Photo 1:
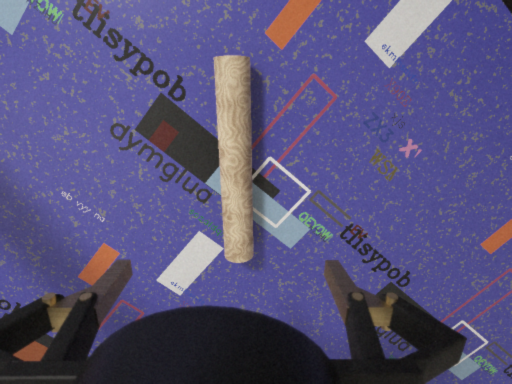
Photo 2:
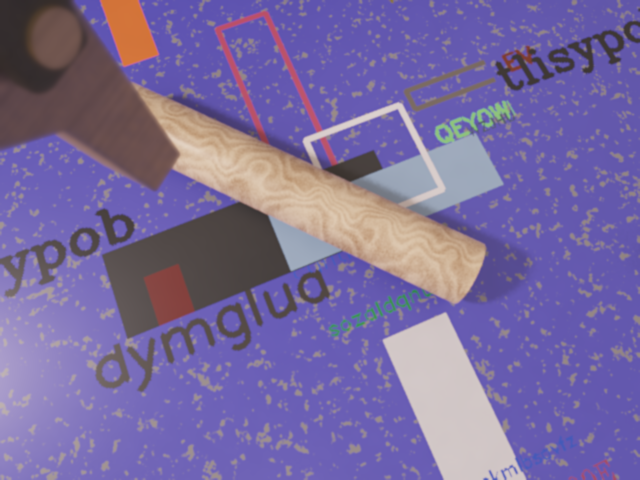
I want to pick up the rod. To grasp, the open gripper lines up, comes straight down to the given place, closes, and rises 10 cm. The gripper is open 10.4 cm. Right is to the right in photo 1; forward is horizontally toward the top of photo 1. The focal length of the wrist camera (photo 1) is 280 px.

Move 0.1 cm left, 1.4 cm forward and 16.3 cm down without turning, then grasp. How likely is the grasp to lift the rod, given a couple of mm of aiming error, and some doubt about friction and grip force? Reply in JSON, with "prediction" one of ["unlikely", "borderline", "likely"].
{"prediction": "borderline"}
